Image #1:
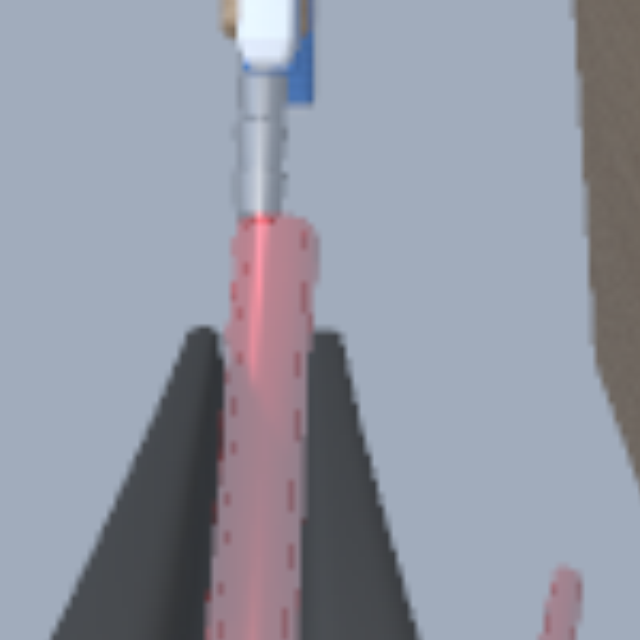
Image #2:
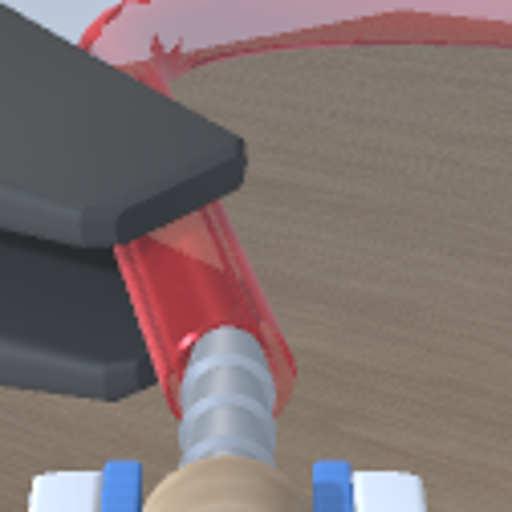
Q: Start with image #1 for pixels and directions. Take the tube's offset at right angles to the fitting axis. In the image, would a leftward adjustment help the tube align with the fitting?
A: Yes
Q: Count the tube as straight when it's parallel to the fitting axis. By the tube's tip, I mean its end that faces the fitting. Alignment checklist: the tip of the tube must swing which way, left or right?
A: left
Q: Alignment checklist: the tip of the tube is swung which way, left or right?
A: right
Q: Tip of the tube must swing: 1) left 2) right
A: 1
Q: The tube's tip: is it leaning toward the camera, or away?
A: away
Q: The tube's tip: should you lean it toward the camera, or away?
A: toward
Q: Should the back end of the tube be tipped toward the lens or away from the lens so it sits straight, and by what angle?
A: Away from the lens, 10°
